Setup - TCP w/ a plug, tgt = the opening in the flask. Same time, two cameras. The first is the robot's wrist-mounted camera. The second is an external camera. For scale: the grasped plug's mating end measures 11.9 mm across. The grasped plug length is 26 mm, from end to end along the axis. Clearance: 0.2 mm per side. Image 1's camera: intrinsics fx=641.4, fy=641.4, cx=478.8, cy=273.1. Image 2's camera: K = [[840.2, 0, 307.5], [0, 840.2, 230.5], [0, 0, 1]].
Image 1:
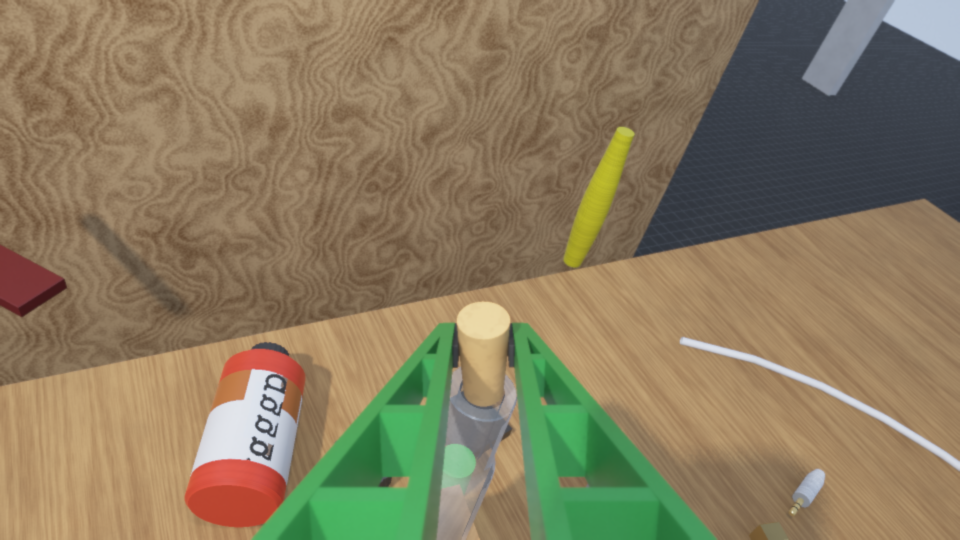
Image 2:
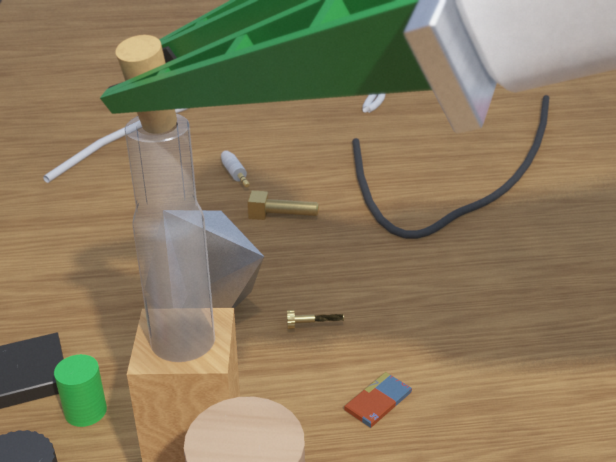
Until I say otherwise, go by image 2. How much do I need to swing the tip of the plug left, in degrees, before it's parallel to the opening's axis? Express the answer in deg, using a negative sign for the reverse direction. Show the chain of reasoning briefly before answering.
Tip at [159, 122]
20 mm back along its center line: [143, 66]
If it were straight, that would be at [152, 59]
The difference has a component of 9.2 px left
At about 3.59 px/mm, that's 9.2 / 3.59 = 2.6 mm
Its back end leans asin(2.6 / 20) = 7° that way, so its tip points right
So: 7
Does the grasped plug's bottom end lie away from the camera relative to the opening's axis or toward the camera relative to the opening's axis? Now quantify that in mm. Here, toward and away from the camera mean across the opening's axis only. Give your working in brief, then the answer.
Image 2: tip at [159, 122], opening at [157, 125]
Image 1: tip at [483, 390], opening at [482, 390]
Let g be the gap along the axis, d the offset away from image 2's camera, and s the offset to the right in image 2
s ≈ 0.9 mm
In image 2 it looks 0.9 mm out along the axis: 0.89 g + 0.46 d = 0.9
In image 1 it looks 0.3 mm across the axis (right is positive): 0.68 d + 0.73 s = 0.3
Solving: g = 1.3 mm, d = -0.5 mm
So: 0.5 mm toward
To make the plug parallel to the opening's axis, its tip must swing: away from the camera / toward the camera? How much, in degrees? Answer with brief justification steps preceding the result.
Tip at [159, 122]
20 mm back along its center line: [143, 66]
If it were straight, that would be at [152, 59]
The difference has a component of 5.0 px toward the camera
At about 1.44 px/mm, that's 5.0 / 1.44 = 3.5 mm
Its back end leans asin(3.5 / 20) = 10° that way, so its tip points away from the camera
So: 10° toward
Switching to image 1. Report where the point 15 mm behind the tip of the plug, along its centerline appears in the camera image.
[483, 351]
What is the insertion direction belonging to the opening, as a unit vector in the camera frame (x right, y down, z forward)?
[-0.21, 0.73, 0.65]
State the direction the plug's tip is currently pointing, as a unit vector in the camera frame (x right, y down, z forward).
[0.01, 0.76, 0.65]
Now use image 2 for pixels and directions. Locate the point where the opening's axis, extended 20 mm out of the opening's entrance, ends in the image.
[149, 63]
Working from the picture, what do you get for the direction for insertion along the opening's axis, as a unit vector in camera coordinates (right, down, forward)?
[0.00, 0.82, 0.58]
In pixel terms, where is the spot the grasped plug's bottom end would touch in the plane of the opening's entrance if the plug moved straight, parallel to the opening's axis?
[160, 126]
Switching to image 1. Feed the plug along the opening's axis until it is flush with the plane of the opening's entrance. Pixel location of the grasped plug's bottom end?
[482, 393]
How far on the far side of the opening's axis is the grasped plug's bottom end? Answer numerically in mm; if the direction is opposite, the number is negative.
-1.0
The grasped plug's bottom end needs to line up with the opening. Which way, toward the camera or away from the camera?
Away
